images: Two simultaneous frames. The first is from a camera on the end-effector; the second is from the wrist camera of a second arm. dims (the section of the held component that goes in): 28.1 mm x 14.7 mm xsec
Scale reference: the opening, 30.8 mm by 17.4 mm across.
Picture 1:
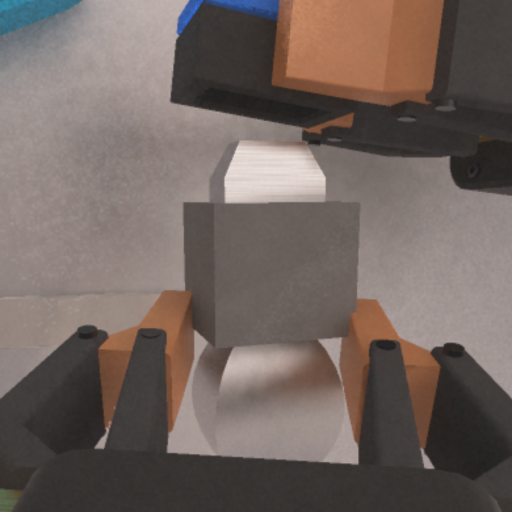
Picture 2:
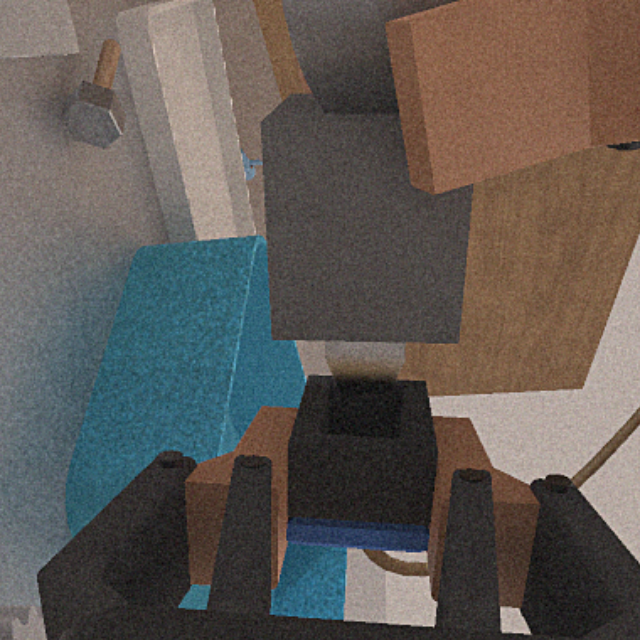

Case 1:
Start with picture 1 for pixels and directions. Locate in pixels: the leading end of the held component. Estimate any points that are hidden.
(266, 142)
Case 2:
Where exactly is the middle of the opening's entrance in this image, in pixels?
(259, 107)
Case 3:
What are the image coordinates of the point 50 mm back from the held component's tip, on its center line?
(265, 325)
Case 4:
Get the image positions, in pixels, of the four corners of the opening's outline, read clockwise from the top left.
(194, 102), (211, 88), (326, 112), (299, 122)
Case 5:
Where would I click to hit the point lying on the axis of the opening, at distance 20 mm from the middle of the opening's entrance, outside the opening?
(250, 184)
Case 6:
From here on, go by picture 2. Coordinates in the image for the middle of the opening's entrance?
(365, 407)
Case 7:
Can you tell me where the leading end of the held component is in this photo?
(366, 374)
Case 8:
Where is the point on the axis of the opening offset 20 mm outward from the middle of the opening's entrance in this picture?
(370, 316)
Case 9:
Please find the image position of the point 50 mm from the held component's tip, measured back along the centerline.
(371, 111)
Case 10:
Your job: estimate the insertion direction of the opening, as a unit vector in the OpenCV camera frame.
[-0.03, 0.91, 0.41]
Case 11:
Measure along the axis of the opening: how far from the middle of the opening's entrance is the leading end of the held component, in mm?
9 mm
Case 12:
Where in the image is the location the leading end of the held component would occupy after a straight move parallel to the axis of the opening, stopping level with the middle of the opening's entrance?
(364, 412)
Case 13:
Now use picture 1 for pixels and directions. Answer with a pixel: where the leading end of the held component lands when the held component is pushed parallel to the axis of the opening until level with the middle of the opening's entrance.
(270, 109)
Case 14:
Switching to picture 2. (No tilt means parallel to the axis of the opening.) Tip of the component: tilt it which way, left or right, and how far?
2.1° to the left
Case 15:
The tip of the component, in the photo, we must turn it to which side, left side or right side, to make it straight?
left
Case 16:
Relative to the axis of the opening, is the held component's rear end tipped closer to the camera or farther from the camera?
closer
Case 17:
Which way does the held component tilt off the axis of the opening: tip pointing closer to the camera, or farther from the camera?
farther
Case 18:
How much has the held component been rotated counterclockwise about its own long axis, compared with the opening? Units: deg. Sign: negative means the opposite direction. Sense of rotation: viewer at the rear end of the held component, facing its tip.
-0.4
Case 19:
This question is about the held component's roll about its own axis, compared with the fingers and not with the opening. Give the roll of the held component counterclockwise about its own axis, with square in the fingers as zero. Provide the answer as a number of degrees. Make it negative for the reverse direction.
-21.7
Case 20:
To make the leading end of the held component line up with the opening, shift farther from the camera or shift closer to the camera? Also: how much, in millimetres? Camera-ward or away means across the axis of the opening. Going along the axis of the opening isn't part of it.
farther, 3 mm
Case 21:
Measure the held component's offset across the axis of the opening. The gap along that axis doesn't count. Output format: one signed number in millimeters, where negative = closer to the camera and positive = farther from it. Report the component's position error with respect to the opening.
-3
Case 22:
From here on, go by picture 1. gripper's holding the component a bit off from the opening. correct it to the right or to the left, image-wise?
to the left
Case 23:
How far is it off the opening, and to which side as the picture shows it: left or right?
3 mm to the right
